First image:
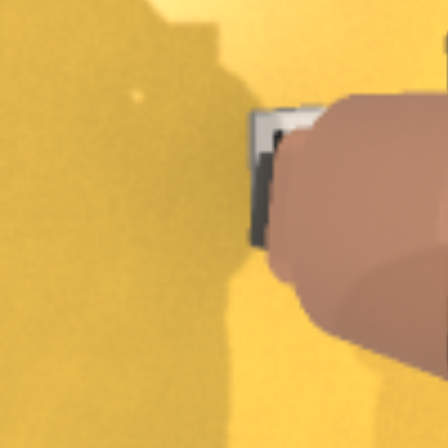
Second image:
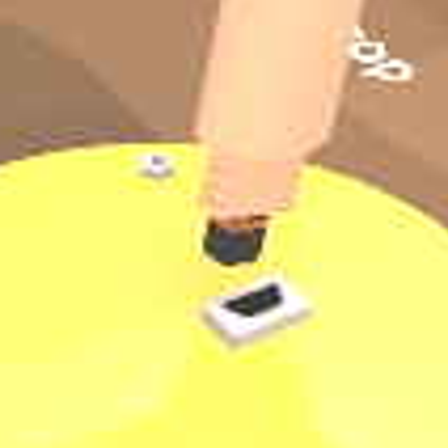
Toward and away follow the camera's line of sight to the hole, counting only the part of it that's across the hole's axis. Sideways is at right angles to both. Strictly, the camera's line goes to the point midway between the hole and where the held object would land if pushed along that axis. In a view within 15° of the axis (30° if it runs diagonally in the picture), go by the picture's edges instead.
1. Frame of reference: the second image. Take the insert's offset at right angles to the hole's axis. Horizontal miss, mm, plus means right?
-3.9 mm
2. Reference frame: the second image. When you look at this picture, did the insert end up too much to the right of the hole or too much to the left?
left
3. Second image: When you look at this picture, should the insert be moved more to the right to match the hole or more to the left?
right
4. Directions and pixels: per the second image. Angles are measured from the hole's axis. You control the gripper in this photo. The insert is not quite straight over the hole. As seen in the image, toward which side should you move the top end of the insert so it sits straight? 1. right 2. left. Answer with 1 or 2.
2
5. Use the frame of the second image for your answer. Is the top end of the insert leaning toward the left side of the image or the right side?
Right side
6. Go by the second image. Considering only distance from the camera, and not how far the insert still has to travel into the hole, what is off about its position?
It is too far from the camera
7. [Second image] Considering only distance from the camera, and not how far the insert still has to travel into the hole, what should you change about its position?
Move it closer to the camera
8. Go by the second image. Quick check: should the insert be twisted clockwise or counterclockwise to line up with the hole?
counterclockwise
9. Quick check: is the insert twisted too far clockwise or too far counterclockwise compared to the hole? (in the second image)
clockwise
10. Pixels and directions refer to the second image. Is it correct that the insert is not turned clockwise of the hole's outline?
No
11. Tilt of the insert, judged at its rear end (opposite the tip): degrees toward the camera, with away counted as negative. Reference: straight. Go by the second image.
-2°
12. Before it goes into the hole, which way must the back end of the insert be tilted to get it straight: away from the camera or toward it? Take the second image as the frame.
The back end must be tilted 2° toward the camera.
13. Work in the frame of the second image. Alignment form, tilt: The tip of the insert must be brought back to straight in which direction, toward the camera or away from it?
The tip must be brought back 2° away from the camera.
